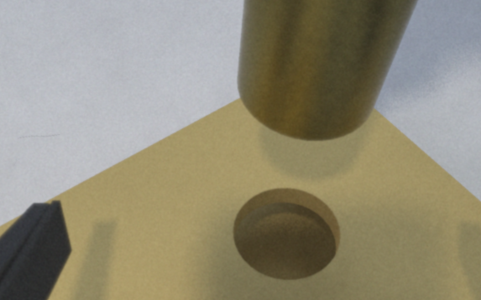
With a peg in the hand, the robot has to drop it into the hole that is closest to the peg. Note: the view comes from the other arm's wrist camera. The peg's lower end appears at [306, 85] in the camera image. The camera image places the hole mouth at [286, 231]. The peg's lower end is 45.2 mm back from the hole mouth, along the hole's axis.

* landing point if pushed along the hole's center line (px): [288, 209]
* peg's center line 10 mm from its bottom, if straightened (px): [312, 45]
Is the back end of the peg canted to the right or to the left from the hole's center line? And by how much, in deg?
4° right
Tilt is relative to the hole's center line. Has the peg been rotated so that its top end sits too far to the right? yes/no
yes
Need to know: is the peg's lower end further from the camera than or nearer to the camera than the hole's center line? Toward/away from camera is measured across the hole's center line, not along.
further
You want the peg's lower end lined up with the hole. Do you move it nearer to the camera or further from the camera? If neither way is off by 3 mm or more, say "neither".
nearer
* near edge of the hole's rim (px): [279, 279]
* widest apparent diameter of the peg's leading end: 139 px
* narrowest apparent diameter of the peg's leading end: 101 px
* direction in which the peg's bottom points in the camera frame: [-0.10, 0.47, 0.88]
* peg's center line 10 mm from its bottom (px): [316, 46]
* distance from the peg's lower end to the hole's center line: 7.0 mm
